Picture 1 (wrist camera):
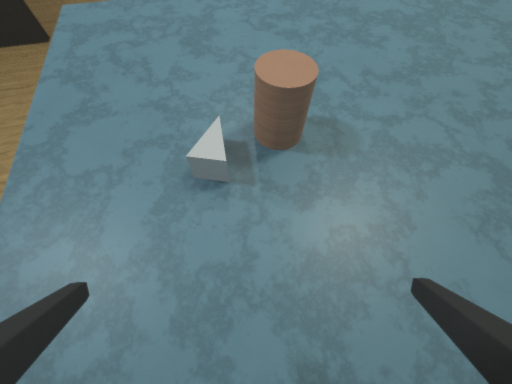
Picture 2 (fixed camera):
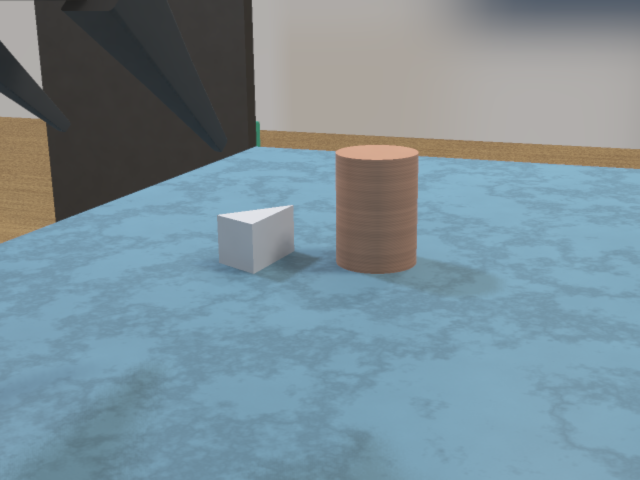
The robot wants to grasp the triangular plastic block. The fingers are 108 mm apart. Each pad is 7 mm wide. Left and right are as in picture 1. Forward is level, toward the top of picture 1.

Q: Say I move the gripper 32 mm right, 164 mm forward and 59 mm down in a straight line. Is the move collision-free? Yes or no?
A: Yes
